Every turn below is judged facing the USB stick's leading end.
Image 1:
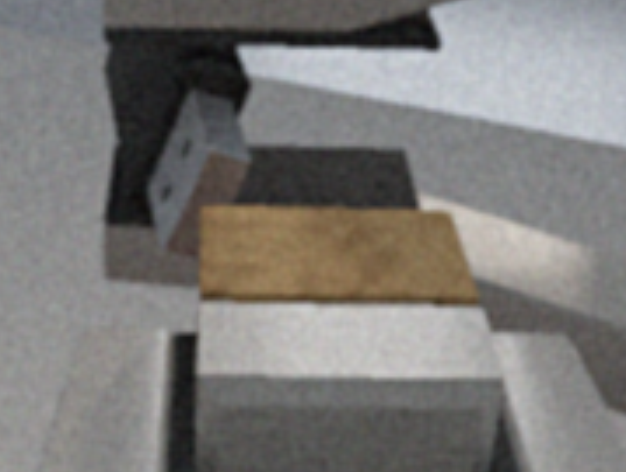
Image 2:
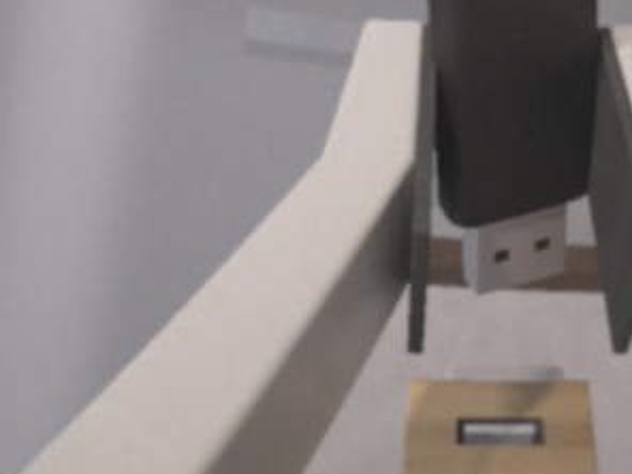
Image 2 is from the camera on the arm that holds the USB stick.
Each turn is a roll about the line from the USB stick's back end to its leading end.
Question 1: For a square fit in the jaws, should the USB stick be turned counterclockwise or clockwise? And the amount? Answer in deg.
Counterclockwise, 20.2°

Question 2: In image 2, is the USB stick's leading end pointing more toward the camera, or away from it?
Away
